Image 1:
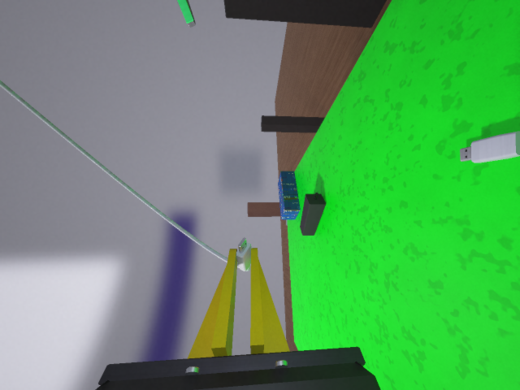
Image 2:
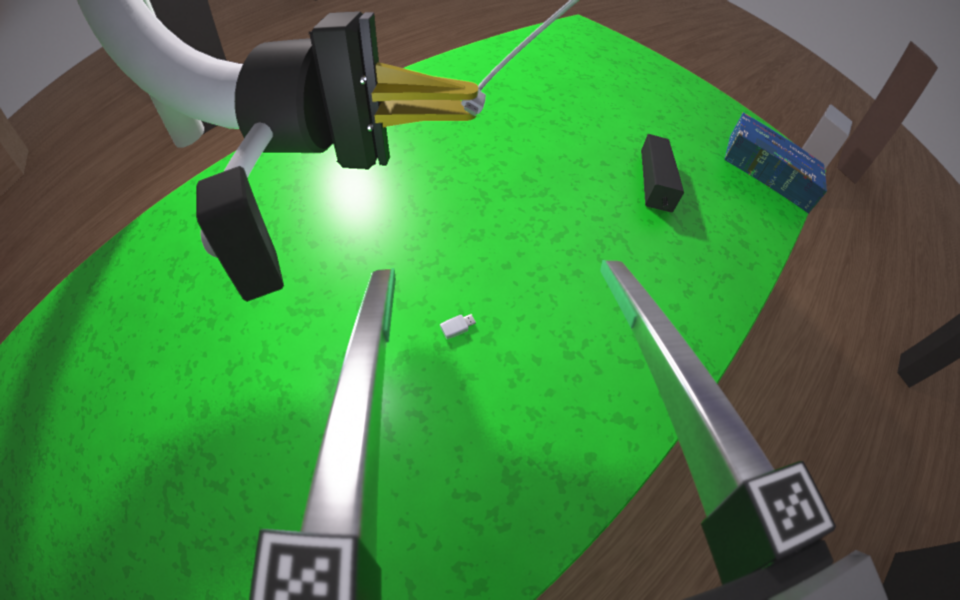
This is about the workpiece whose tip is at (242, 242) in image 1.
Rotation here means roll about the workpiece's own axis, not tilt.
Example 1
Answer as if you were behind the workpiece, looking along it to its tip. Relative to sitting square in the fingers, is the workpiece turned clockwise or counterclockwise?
counterclockwise
